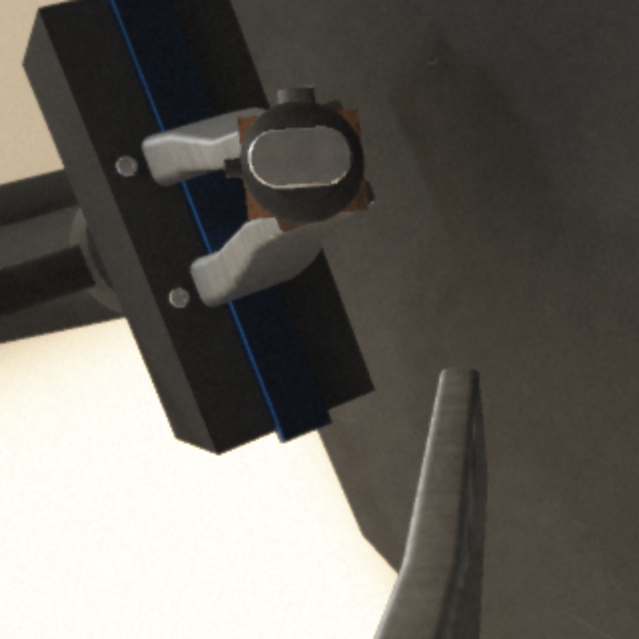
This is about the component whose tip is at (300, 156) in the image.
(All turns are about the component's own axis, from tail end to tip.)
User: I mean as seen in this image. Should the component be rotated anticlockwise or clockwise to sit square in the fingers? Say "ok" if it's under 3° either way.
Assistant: anticlockwise

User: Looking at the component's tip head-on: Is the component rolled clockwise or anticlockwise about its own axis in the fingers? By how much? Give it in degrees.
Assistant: 14° clockwise
